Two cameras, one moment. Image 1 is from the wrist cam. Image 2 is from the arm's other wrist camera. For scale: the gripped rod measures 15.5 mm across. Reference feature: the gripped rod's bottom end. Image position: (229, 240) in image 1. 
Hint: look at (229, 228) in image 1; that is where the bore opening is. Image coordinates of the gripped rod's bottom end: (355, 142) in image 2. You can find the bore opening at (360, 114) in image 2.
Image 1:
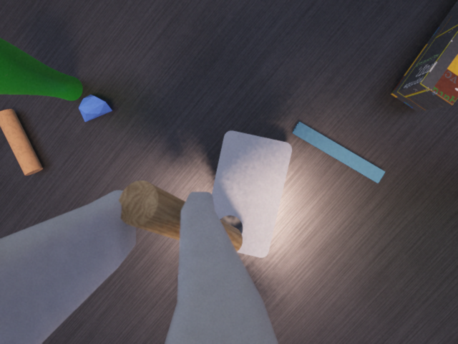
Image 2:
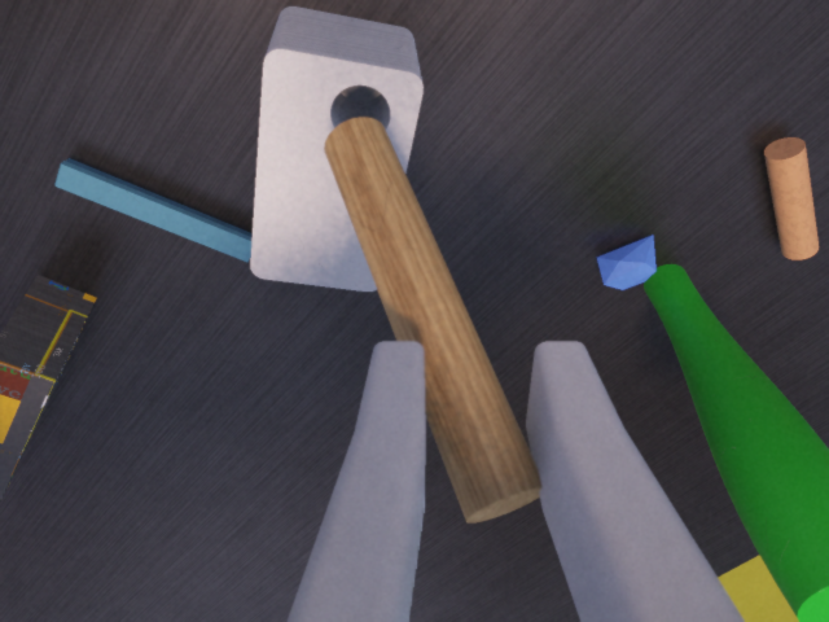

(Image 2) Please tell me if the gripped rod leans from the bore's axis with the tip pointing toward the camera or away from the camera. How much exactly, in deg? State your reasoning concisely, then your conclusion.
Tip at (355, 142)
50 mm back along its center line: (427, 316)
If it were straight, that would be at (353, 260)
The difference has a component of 71.9 px away from the camera
At about 4.16 px/mm, that's 71.9 / 4.16 = 17.3 mm
Its back end leans asin(17.3 / 50) = 20° that way, so its tip points toward the camera
Final answer: Toward, 20°
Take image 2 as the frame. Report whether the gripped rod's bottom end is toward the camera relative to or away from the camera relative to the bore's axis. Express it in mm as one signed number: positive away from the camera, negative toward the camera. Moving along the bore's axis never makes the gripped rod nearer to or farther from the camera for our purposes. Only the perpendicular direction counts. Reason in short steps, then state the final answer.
Image 2: tip at (355, 142), bore at (360, 114)
Image 1: tip at (229, 240), bore at (229, 228)
Let g be the gap along the axis, d the offset away from image 2's camera, and s the offset to the right in image 2
s ≈ -1.2 mm
In image 2 it looks 6.3 mm out along the axis: 0.38 g + 0.92 d + 0.01 s = 6.3
In image 1 it looks 6.4 mm out along the axis: 0.23 g - 0.95 d + 0.19 s = 6.4
Solving: g = 21.1 mm, d = -1.9 mm
Final answer: -1.9
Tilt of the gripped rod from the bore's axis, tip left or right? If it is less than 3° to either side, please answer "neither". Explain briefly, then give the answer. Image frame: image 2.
Tip at (355, 142)
50 mm back along its center line: (427, 316)
If it were straight, that would be at (353, 260)
The difference has a component of 79.0 px right
At about 5.17 px/mm, that's 79.0 / 5.17 = 15.3 mm
Its back end leans asin(15.3 / 50) = 18° that way, so its tip points left
Final answer: Left
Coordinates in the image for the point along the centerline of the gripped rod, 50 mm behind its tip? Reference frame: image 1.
(190, 224)
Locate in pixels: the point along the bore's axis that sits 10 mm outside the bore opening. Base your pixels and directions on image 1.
(228, 232)
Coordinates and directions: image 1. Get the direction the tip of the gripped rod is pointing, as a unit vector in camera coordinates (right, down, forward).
[0.34, 0.30, 0.89]
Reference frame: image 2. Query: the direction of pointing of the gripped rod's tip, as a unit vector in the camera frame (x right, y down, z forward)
[-0.34, -0.83, 0.45]
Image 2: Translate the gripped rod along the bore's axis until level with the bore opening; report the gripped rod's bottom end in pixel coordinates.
(356, 107)
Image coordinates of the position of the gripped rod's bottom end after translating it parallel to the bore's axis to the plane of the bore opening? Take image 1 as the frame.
(231, 231)
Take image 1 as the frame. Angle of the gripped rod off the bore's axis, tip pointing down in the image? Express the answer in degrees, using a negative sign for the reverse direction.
+22
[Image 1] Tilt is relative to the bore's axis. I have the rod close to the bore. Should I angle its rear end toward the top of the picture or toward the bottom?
Bottom
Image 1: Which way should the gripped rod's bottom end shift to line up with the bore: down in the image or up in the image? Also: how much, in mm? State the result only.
Up, 1.9 mm
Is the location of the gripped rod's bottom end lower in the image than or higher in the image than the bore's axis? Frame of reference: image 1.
Lower
